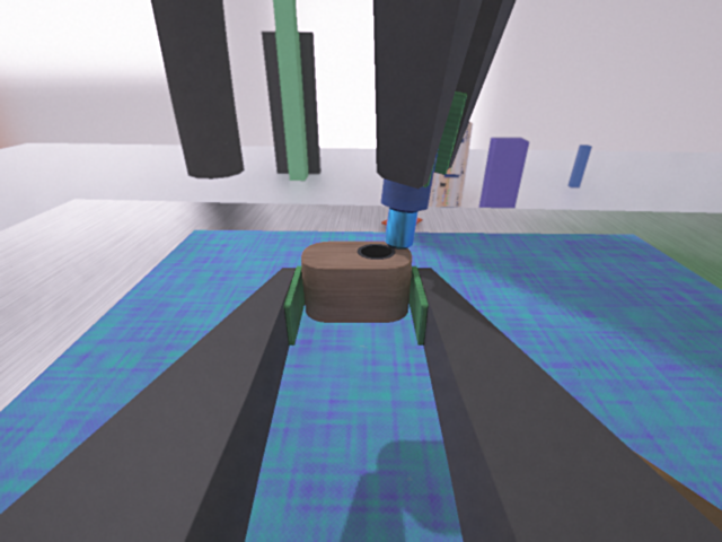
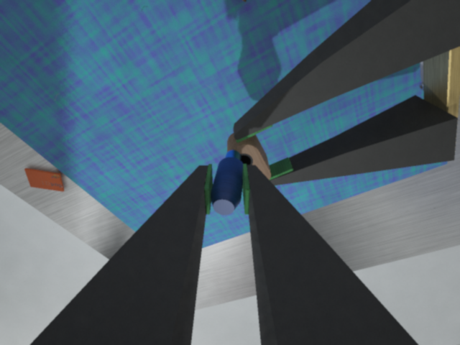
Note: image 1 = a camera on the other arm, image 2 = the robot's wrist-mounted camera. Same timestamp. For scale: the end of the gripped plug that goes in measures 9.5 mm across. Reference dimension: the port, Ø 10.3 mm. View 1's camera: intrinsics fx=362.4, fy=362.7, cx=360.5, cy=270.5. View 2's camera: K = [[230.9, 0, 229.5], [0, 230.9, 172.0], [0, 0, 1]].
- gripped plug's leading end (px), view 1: [398, 246]
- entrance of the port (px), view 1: [376, 251]
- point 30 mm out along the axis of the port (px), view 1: [378, 157]
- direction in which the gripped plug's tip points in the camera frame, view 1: [-0.10, 0.92, 0.39]
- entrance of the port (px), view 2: [243, 161]
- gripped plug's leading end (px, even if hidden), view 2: [233, 155]
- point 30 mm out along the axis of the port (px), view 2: [245, 194]
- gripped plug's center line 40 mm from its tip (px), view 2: [225, 199]
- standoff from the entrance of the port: 0.06 cm
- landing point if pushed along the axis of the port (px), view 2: [233, 154]
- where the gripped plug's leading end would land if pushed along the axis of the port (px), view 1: [398, 247]
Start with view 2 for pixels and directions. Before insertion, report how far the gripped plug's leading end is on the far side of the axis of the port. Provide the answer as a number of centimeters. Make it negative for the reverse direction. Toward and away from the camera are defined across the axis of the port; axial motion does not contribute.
-0.56
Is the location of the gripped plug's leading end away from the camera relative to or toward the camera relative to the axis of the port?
toward
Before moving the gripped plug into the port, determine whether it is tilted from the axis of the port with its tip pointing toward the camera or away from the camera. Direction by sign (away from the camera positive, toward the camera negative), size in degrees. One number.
3
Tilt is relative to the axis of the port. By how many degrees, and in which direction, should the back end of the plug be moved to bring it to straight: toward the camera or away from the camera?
3°, away from the camera
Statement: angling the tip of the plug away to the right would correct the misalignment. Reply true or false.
false
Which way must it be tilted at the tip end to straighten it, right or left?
left
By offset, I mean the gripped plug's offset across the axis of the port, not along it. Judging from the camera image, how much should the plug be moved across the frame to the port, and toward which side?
5.7 mm toward the right
